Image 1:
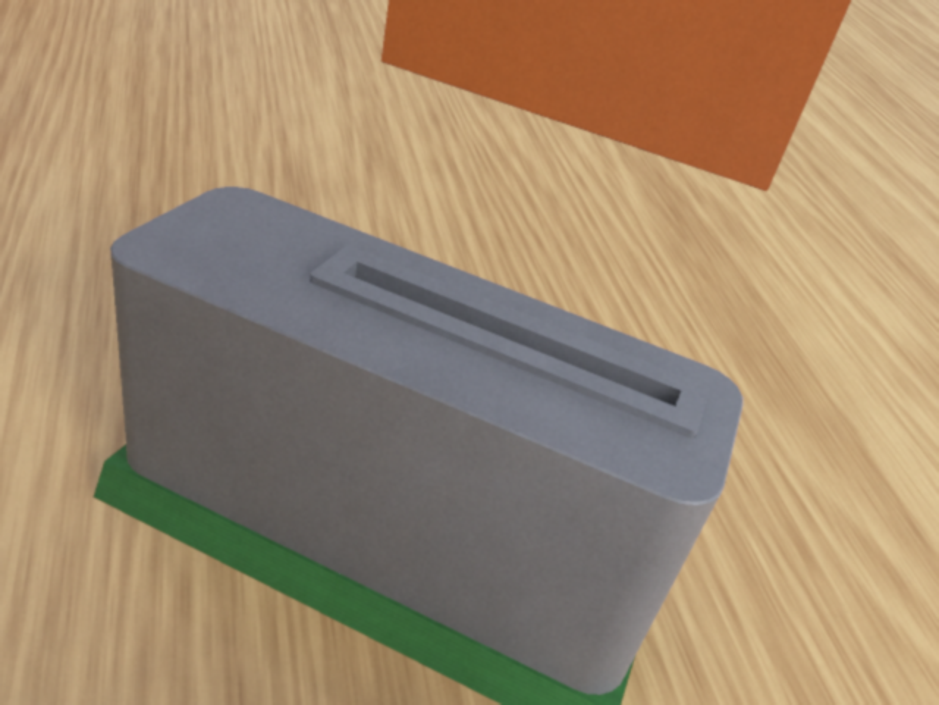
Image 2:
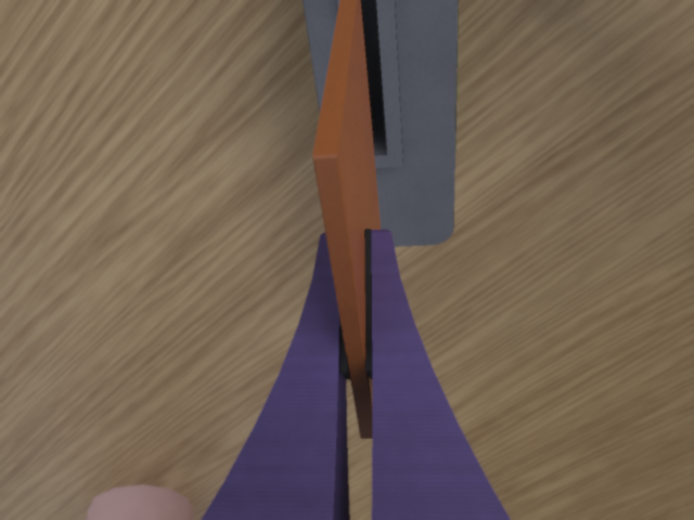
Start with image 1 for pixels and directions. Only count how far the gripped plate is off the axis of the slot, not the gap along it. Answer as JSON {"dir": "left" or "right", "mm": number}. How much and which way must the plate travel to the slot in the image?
{"dir": "left", "mm": 0.6}
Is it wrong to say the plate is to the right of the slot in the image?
No
